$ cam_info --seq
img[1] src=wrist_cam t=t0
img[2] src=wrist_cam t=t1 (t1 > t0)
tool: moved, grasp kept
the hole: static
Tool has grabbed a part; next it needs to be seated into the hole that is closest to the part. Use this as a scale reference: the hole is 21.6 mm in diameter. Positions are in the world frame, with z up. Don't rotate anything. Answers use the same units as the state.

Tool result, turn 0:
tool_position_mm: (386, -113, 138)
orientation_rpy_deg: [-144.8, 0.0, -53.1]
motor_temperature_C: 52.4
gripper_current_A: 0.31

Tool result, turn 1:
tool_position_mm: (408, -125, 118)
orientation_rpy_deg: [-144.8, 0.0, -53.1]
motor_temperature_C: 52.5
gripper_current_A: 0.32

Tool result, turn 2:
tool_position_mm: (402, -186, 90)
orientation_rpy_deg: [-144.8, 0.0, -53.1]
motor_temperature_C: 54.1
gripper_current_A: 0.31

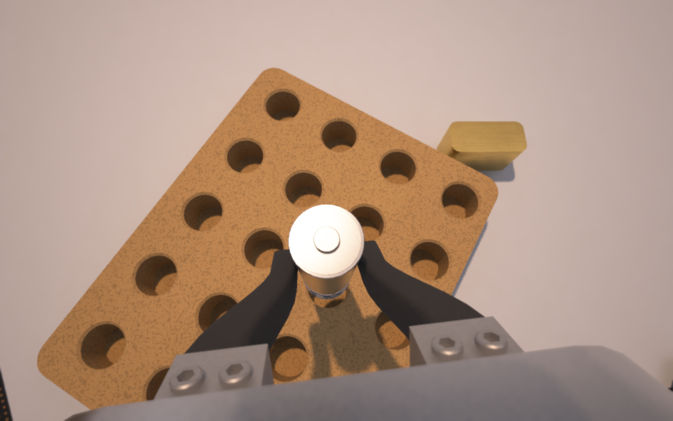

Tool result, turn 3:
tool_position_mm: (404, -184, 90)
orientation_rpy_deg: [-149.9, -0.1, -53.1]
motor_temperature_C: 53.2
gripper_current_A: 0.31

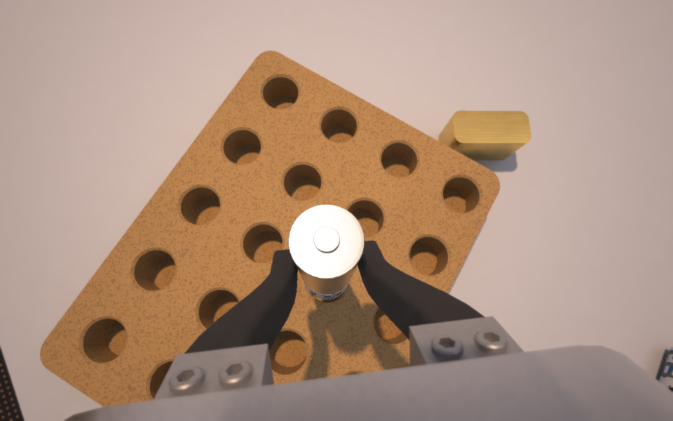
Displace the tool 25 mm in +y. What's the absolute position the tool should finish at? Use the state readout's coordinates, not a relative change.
(404, -159, 90)
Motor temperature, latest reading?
53.2 C
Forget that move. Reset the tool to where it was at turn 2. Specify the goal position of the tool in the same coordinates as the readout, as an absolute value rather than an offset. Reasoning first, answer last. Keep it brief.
Now at (404, -184, 90)
Move by (-2, -2, 0)
x: 404 - 2 = 402
y: -184 - 2 = -186
z: 90 + 0 = 90
=> (402, -186, 90)
